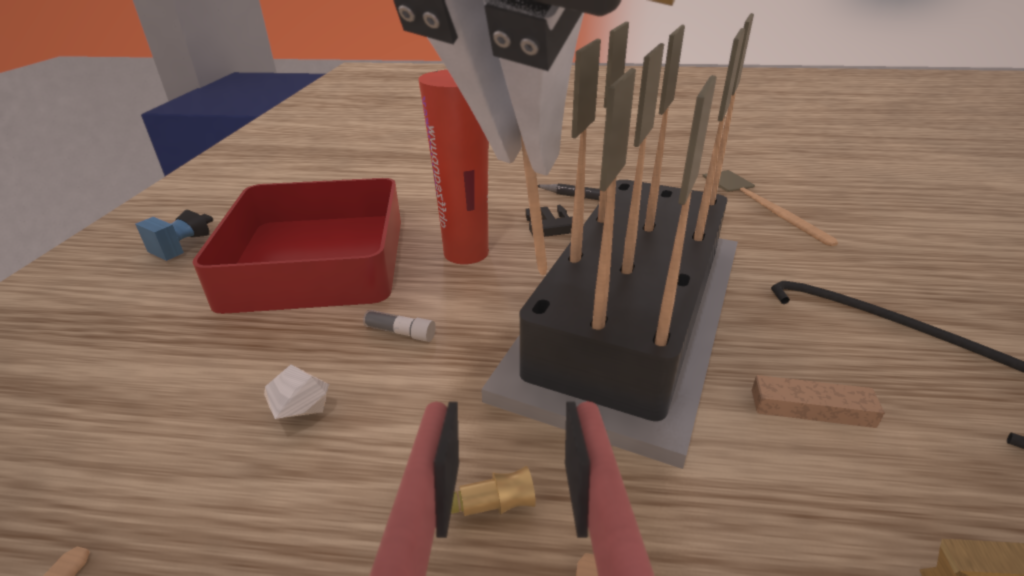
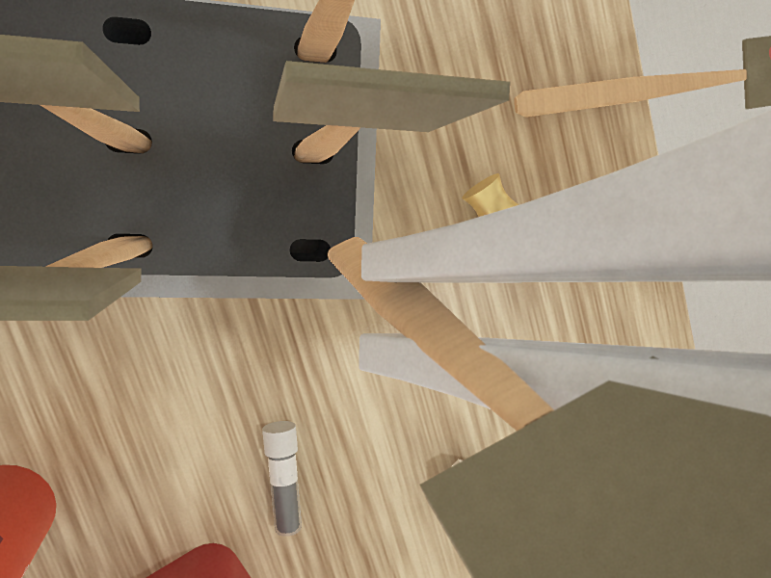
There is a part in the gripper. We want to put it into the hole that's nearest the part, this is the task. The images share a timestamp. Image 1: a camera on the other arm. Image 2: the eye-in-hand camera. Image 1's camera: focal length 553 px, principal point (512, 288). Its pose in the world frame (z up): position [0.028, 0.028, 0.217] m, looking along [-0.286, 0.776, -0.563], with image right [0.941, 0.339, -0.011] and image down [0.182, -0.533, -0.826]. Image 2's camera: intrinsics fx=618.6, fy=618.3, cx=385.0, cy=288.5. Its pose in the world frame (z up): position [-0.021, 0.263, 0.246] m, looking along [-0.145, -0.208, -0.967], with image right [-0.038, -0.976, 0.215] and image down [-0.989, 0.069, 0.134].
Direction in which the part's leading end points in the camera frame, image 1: [0.14, 0.82, 0.56]
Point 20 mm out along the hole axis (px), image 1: (541, 273)
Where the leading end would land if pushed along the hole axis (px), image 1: (541, 315)
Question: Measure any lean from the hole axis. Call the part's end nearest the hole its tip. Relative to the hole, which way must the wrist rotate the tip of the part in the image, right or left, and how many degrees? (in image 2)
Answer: Right, 3 degrees
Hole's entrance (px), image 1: (541, 306)
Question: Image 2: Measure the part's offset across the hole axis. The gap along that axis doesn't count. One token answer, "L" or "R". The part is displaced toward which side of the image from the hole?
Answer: R
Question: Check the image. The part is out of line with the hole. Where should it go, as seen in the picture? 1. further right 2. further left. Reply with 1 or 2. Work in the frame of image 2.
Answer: 2
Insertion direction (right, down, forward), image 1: [0.01, 0.83, 0.56]
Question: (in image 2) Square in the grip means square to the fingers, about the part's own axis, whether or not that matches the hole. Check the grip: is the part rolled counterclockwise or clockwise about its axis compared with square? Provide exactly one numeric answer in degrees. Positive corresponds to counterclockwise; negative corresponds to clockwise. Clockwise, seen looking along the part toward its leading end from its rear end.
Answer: 29
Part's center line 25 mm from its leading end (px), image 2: (363, 266)
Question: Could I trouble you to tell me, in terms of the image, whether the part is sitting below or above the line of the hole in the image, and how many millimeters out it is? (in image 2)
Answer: Above, 2.7 mm
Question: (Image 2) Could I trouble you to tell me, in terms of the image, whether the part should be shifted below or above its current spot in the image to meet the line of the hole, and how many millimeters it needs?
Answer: Below, 2.7 mm
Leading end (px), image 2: (342, 247)
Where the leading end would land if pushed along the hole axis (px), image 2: (330, 241)
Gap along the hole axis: 25.5 mm
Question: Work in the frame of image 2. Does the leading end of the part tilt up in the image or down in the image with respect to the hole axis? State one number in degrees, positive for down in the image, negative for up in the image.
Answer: -7
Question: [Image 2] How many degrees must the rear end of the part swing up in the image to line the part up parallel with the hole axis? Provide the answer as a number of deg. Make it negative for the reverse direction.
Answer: 7
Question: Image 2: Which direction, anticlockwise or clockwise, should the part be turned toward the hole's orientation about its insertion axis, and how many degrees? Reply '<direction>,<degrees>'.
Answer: clockwise,27
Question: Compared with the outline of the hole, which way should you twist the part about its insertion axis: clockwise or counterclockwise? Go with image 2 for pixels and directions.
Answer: Twist it clockwise.
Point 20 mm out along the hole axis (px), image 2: (317, 255)
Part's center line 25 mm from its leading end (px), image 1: (536, 225)
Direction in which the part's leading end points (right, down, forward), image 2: [-0.26, -0.24, 0.93]
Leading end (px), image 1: (542, 271)
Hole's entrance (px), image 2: (310, 250)
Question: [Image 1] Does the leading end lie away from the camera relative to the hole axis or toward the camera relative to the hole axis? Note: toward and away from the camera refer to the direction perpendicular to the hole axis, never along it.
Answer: Toward
